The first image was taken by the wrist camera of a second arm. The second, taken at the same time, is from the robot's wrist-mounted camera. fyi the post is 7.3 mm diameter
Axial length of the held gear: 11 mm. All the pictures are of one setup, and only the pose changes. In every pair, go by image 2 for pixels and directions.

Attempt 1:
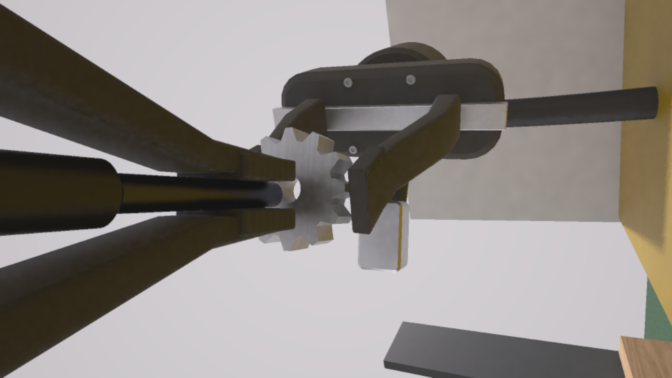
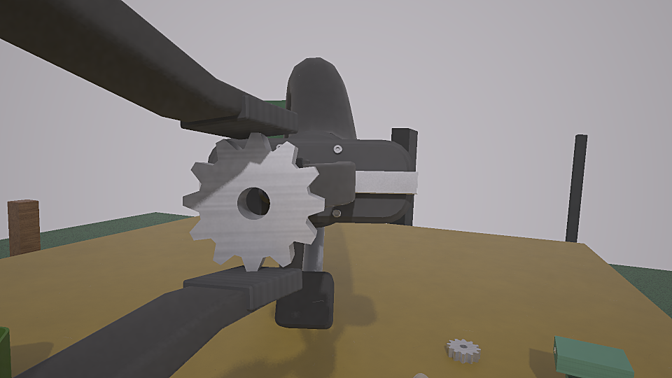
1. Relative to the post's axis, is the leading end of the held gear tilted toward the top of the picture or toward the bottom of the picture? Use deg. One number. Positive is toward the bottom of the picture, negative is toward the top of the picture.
0
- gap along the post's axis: 3.6 mm

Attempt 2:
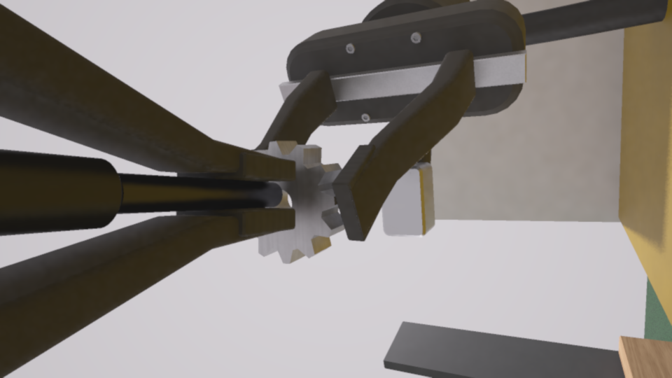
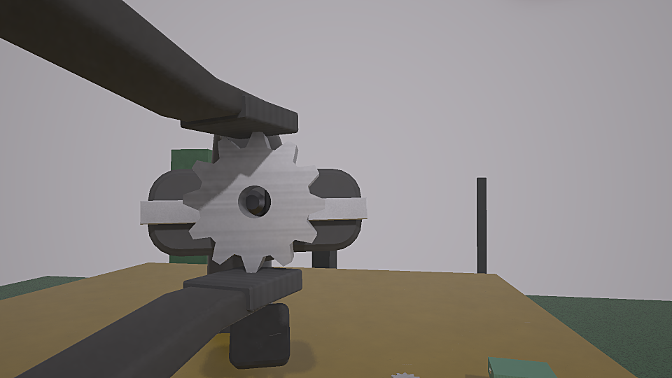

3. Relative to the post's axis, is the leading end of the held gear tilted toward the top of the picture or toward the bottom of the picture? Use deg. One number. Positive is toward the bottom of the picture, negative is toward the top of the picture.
-3
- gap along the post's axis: 2.7 mm

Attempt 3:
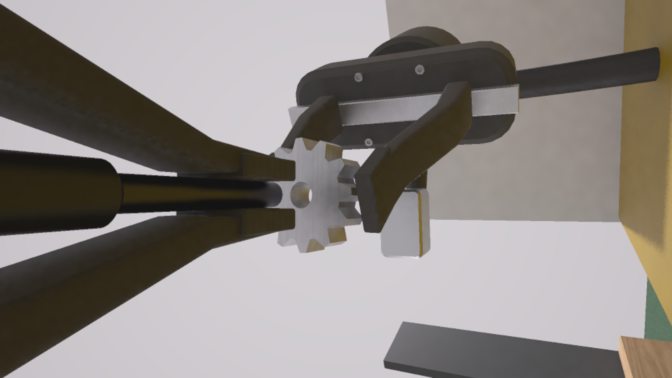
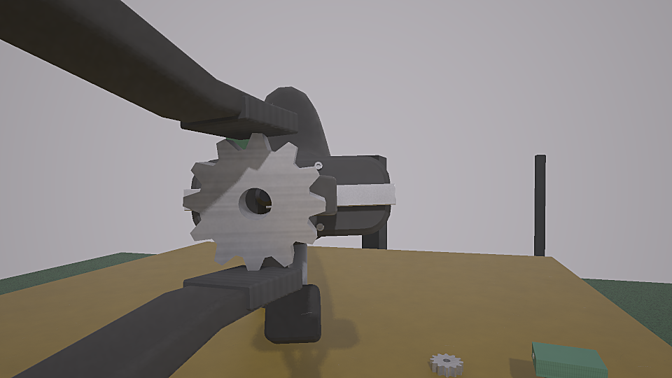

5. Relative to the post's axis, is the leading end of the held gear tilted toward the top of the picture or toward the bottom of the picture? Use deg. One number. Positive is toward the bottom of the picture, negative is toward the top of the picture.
-7
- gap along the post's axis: 12.6 mm

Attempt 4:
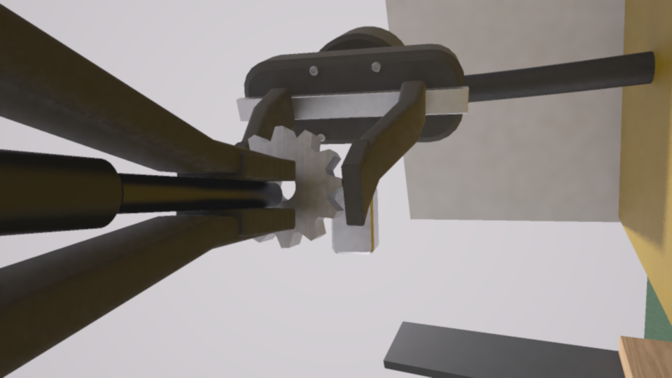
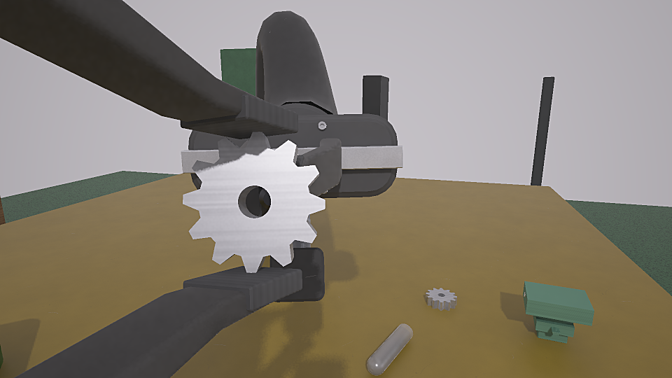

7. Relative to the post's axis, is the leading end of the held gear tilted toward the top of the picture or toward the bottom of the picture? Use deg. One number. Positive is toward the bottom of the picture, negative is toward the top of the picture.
+12
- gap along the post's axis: 3.9 mm

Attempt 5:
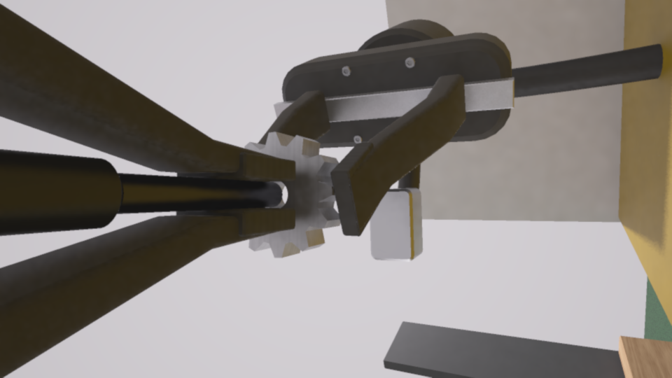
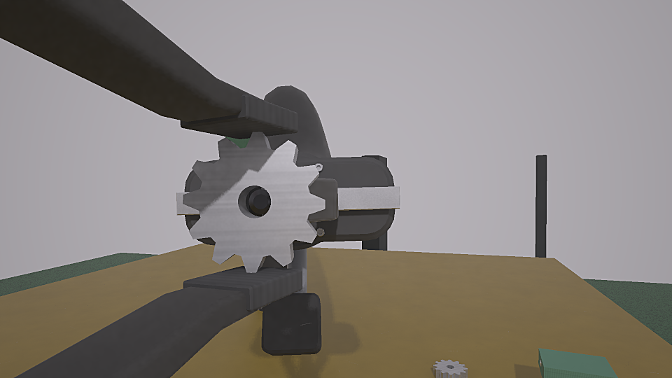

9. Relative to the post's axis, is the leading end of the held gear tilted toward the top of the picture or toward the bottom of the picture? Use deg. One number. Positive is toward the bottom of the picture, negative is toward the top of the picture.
0
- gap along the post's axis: 0.2 mm

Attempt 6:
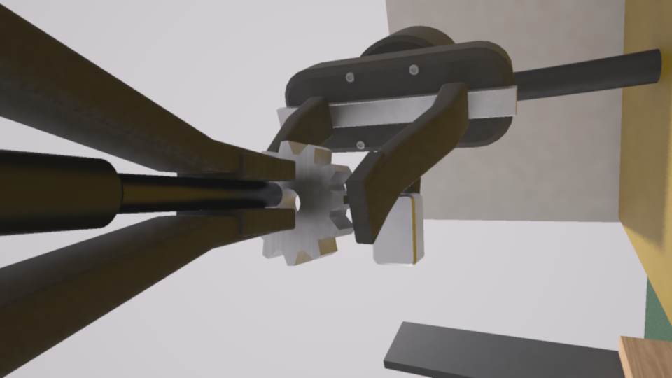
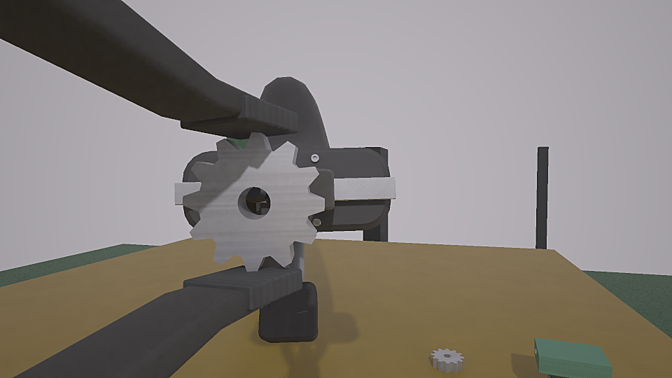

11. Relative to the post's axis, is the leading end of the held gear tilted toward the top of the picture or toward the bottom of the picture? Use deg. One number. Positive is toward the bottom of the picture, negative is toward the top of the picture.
-3
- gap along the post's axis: 2.6 mm
